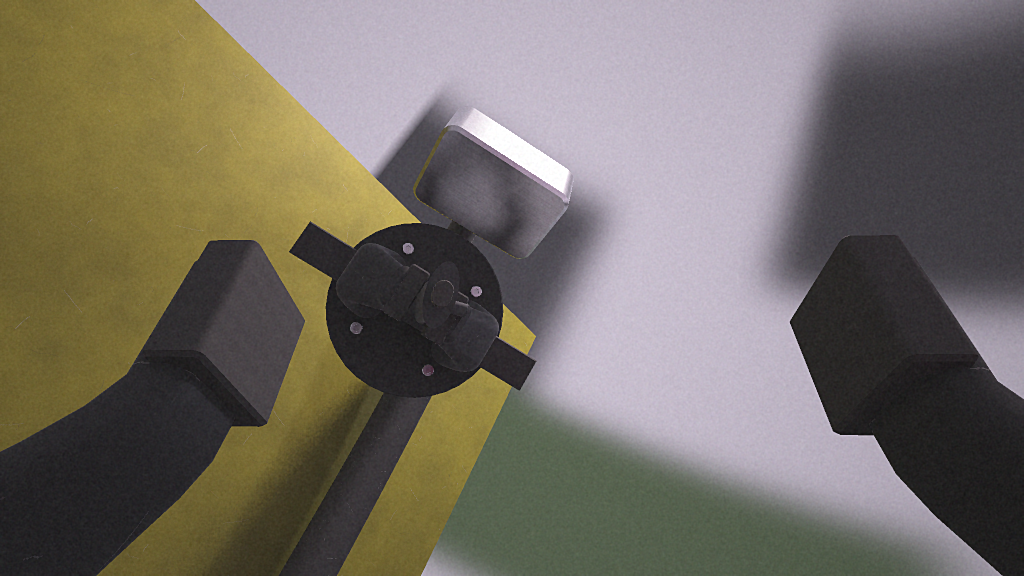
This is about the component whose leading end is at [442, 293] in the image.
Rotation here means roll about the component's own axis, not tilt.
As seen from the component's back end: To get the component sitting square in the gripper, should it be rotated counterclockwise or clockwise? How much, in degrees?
Counterclockwise, 15°

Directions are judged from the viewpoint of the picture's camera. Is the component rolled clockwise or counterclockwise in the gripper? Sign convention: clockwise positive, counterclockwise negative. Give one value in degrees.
-15

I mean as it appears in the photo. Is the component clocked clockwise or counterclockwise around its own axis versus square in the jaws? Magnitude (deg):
Counterclockwise, 15°
